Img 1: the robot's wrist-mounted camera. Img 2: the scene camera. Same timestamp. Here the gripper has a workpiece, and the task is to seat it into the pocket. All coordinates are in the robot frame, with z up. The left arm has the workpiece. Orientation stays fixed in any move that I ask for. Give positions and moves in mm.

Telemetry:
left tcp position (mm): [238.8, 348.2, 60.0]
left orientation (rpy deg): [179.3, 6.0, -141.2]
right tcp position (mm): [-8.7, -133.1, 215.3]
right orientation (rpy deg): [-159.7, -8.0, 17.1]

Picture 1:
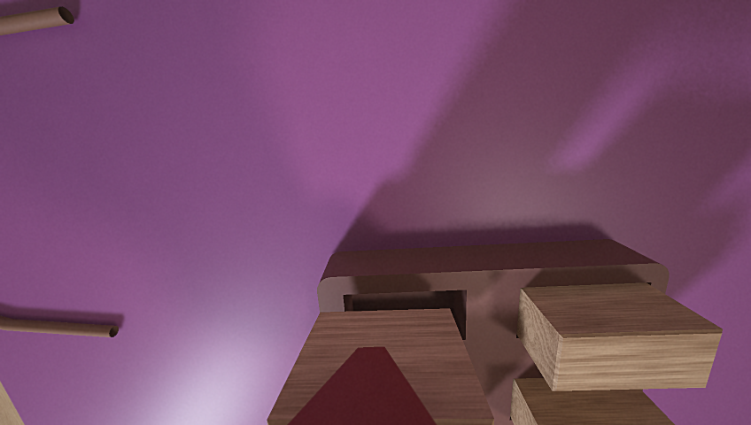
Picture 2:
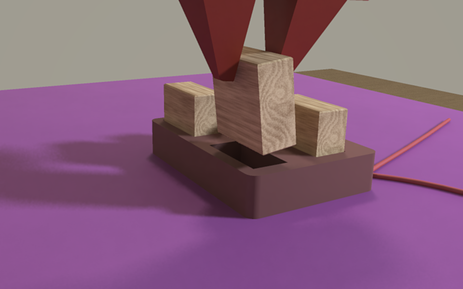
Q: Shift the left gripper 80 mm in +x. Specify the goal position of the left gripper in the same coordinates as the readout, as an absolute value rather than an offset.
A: [318.8, 348.2, 60.0]

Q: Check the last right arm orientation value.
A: [-159.7, -8.0, 17.1]

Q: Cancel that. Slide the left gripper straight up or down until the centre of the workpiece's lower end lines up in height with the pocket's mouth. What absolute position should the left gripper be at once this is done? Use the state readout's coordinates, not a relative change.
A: [238.8, 348.2, 50.5]
